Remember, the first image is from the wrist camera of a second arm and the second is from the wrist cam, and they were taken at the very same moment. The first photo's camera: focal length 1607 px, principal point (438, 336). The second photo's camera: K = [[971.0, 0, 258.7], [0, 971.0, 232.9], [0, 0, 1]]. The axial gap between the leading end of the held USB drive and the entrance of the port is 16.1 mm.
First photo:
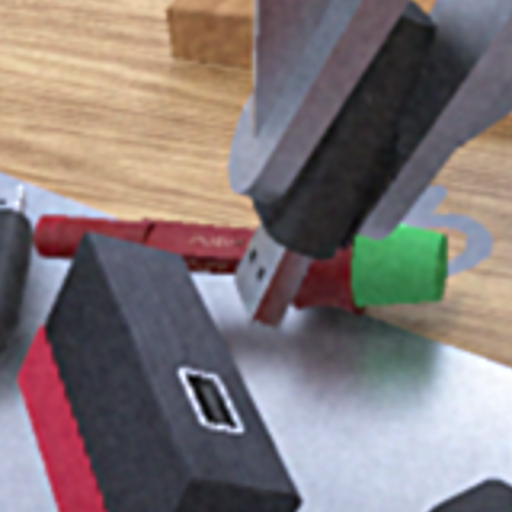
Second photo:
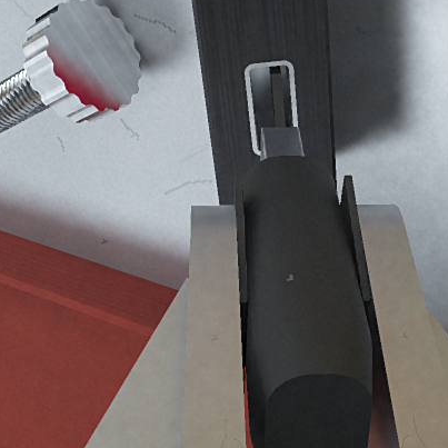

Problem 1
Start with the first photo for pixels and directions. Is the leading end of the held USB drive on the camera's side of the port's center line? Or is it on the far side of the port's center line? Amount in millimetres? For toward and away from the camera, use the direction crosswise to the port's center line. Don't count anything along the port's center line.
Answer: Far side, 0.1 mm
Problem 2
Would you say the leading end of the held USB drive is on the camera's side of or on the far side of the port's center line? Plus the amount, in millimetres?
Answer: Far side, 0.1 mm
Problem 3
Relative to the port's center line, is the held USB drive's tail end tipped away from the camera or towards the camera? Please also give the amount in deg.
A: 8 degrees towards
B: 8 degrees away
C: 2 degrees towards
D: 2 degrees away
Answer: D
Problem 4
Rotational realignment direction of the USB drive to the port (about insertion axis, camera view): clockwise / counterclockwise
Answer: counterclockwise
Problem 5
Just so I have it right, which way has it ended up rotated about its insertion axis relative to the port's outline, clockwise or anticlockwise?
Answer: Clockwise
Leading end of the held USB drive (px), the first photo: (255, 304)
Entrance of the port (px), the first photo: (210, 400)
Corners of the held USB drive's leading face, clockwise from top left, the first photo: (231, 280), (261, 289), (279, 330), (248, 321)
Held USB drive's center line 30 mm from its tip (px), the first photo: (347, 110)
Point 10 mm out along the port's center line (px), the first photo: (239, 341)
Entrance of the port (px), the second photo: (272, 109)
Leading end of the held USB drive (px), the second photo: (278, 170)
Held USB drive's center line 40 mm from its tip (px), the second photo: (310, 396)
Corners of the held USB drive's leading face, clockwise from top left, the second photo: (261, 126), (299, 126), (294, 212), (258, 212)
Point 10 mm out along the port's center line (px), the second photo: (277, 146)
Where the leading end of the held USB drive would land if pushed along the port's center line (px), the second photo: (271, 108)
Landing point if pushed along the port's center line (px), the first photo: (208, 399)
